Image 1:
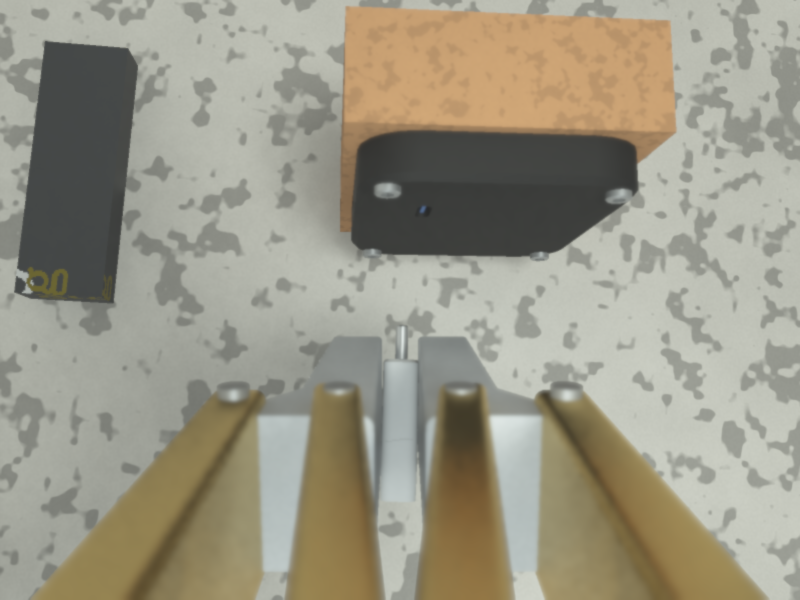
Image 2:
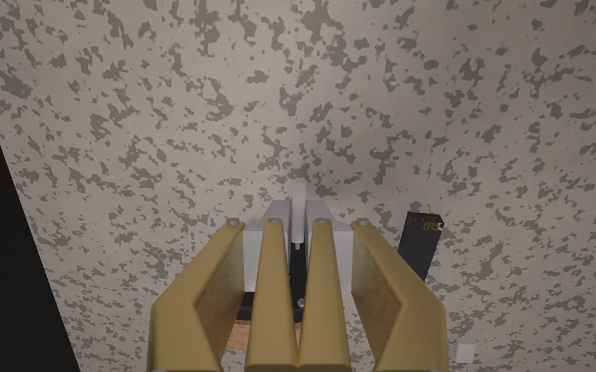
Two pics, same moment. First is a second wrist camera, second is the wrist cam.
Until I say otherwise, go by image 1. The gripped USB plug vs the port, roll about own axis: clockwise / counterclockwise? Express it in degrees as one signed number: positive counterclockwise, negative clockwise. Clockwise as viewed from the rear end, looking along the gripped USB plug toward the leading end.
5
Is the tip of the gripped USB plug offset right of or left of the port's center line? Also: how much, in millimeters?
Left, 4.4 mm
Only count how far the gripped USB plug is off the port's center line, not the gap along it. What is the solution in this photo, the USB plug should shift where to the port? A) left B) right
B
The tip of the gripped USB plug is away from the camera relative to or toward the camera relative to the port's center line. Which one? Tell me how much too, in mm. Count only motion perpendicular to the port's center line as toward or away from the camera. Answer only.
Away, 0.7 mm
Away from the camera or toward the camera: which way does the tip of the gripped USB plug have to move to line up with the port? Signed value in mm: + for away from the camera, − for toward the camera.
-0.7
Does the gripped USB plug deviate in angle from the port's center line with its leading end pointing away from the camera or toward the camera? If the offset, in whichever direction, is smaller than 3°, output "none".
none
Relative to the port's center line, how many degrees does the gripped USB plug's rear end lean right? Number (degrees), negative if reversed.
-1
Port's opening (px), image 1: (423, 211)
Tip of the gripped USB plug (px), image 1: (402, 327)
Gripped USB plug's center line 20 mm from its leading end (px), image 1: (399, 427)
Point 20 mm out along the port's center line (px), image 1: (423, 307)
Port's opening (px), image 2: (289, 278)
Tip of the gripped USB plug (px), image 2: (297, 244)
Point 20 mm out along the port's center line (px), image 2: (289, 251)
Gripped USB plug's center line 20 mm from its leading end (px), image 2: (298, 213)
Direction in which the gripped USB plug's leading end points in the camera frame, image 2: [-0.03, 0.88, 0.48]
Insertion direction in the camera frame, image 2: [0.00, 0.88, 0.48]
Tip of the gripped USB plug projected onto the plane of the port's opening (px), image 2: (297, 277)
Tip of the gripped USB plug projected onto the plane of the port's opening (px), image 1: (402, 212)
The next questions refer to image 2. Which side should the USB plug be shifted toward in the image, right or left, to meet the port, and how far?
Left, 4.4 mm
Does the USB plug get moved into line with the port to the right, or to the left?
left
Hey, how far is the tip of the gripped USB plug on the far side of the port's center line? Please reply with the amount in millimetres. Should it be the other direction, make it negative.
0.7
